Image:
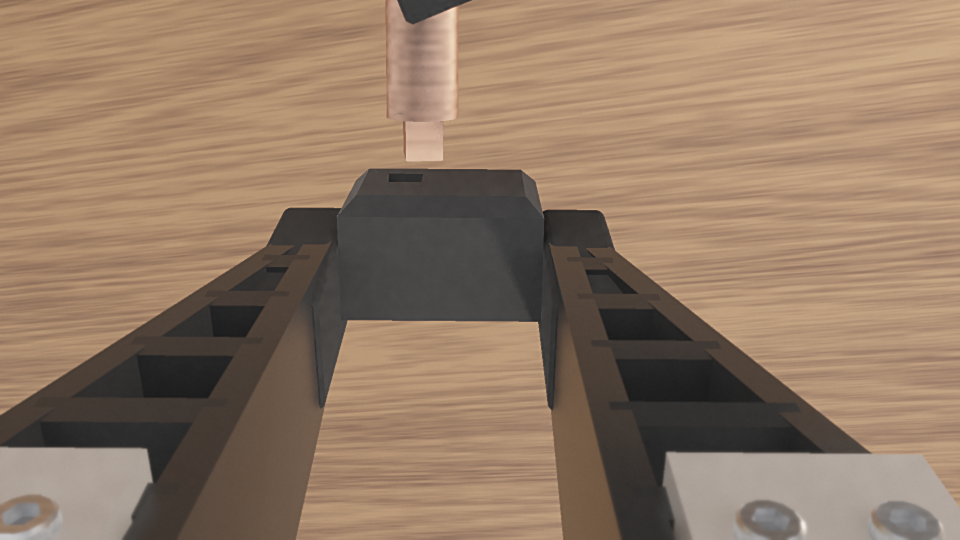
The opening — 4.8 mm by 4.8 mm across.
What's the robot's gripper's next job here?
Turn the gripped part 8° clockwise, as seen from its rear end. Shift the gripped part 2 mm left and 10 mm away from the camera. Then push it straight in.
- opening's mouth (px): (404, 177)
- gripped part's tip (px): (423, 157)
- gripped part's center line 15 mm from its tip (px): (422, 31)
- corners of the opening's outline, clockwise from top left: (388, 173), (423, 173), (421, 182), (385, 181)
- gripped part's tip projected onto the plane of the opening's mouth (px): (423, 196)
